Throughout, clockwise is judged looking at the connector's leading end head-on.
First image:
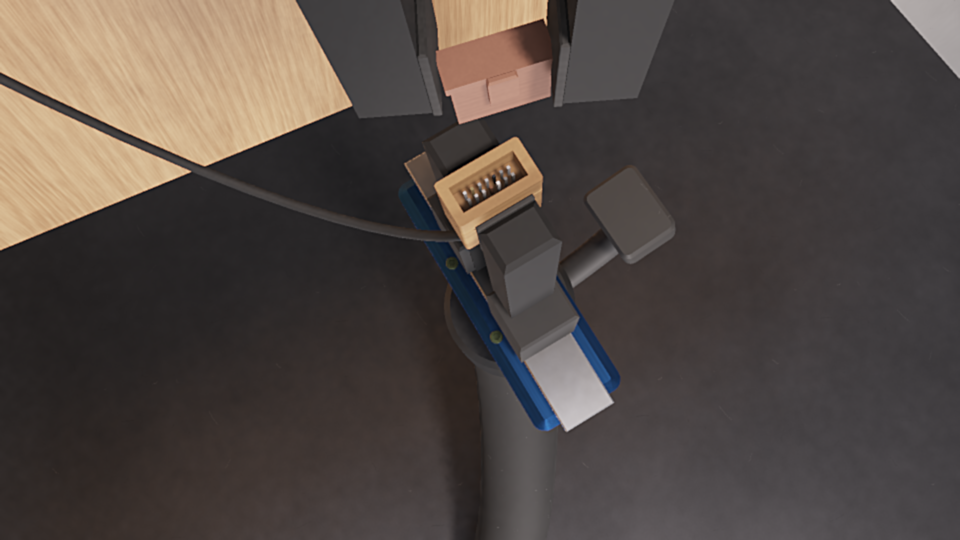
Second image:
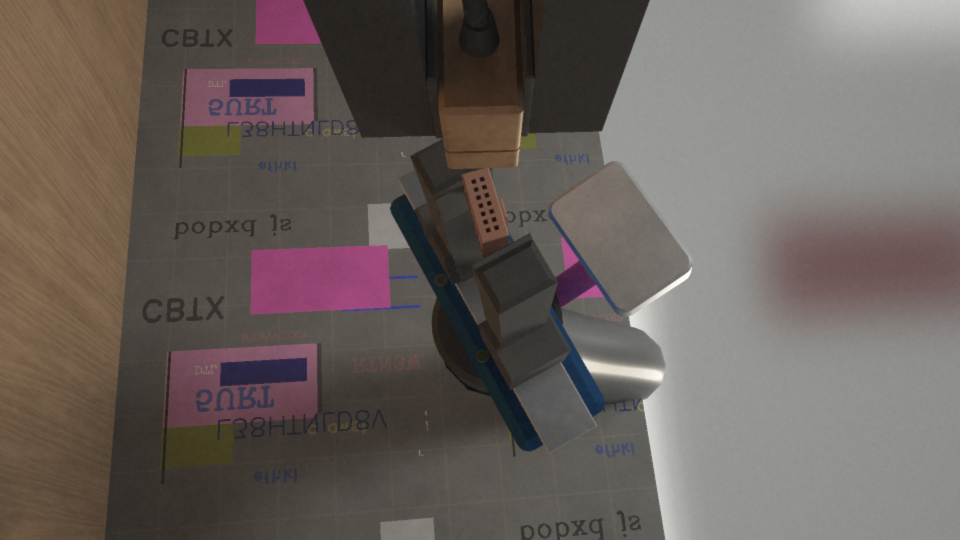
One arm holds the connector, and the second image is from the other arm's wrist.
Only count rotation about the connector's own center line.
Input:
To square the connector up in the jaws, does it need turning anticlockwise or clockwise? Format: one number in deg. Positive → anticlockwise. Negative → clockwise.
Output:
13
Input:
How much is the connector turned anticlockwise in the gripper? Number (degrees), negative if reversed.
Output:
-13
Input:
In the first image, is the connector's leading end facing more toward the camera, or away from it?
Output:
Away
